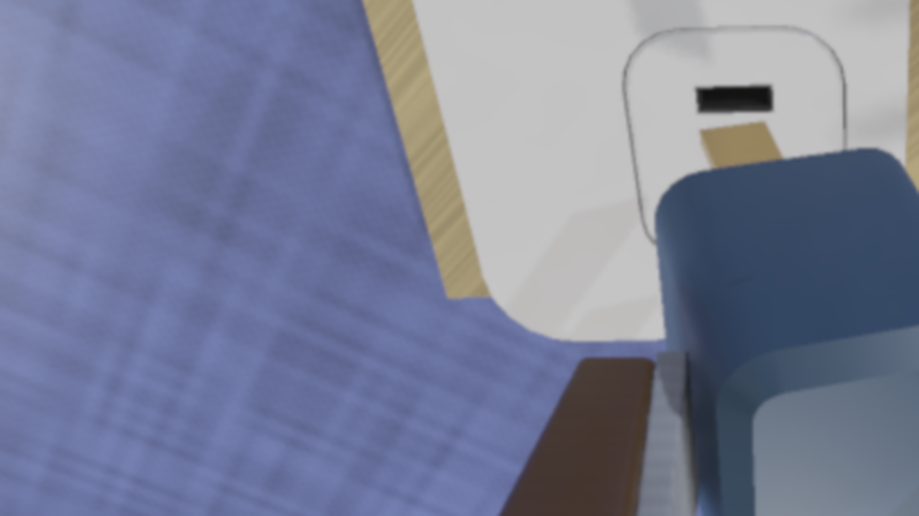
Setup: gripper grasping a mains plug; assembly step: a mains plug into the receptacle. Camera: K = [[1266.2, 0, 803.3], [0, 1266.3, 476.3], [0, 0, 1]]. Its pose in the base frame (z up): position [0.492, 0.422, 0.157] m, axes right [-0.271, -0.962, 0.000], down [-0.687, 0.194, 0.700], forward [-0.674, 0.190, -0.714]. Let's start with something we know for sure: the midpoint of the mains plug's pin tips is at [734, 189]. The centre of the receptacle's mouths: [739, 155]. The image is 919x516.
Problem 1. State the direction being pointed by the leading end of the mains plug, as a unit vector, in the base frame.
[0.08, 0.25, -0.96]
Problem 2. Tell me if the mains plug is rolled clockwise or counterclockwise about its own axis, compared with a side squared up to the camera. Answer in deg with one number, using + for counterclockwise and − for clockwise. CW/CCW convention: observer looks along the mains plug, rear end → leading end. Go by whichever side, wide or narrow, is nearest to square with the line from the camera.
-18
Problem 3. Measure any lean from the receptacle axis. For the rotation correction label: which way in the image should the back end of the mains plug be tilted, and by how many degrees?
Left, 15°
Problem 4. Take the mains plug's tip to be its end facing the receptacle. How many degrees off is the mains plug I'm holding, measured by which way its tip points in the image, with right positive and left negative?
-15°
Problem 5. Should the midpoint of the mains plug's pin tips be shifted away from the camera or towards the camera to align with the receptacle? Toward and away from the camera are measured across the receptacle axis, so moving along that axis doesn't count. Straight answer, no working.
away
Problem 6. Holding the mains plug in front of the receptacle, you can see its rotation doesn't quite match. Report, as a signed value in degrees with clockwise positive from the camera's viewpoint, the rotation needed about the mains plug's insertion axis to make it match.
-2 degrees
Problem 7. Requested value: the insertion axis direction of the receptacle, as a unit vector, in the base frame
[0.00, 0.00, -1.00]
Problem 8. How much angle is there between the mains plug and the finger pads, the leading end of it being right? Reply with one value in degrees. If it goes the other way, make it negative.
-15
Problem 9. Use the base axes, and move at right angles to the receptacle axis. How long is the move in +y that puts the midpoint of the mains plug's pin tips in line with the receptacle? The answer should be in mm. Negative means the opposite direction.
0.6
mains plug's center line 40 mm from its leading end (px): [853, 465]
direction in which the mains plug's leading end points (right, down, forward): [-0.26, -0.68, 0.69]
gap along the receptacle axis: 10.3 mm
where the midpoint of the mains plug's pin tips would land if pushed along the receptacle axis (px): [738, 135]
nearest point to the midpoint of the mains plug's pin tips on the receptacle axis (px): [735, 209]
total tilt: 15 deg
